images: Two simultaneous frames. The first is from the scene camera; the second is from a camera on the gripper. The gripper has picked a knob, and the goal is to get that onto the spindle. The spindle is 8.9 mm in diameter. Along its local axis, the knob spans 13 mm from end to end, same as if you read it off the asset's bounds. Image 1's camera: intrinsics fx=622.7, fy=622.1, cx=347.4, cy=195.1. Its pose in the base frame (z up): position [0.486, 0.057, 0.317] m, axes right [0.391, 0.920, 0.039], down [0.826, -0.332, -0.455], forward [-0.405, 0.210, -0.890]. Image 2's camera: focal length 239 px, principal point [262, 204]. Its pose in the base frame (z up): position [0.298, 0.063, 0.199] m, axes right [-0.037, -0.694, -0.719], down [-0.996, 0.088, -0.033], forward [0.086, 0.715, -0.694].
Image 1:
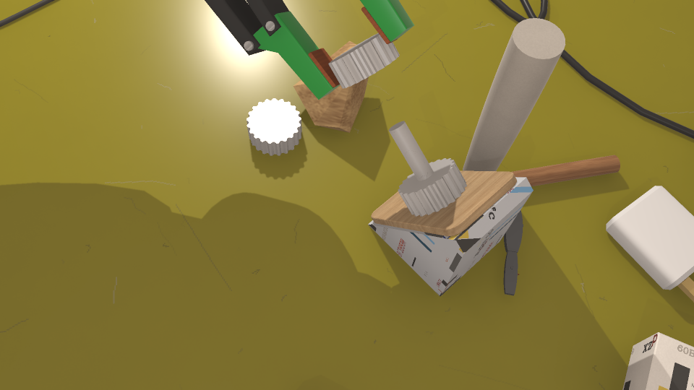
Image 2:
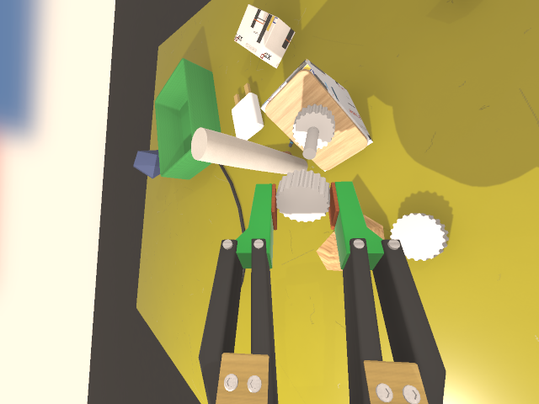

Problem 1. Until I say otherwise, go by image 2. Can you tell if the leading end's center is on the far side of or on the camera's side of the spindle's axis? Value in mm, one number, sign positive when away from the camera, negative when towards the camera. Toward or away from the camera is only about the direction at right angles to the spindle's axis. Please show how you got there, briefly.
Image 2: leading end at [303, 189], spindle at [309, 154]
Image 1: leading end at [370, 71], spindle at [396, 126]
Let g be the gap along the axis, d the offset away from image 2's camera, and s the offset to the right in image 2
s ≈ 0.2 mm
In image 2 it looks 21.5 mm out along the axis: 0.55 g + 0.83 d = 21.5
In image 1 it looks 28.9 mm out along the axis: 0.97 g + 0.22 d + 0.08 s = 28.9
Solving: g = 28.1 mm, d = 7.3 mm
=> 7.3
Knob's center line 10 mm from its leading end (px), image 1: [360, 53]
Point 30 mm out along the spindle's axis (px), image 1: [365, 72]
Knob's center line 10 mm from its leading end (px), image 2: [302, 200]
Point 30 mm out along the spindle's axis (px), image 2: [304, 182]
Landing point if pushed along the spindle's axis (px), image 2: [308, 162]
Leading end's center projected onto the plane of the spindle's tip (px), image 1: [399, 120]
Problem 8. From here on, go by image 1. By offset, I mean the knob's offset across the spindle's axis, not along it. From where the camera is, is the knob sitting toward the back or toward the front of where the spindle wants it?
back
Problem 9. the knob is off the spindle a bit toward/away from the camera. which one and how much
away, 6.7 mm
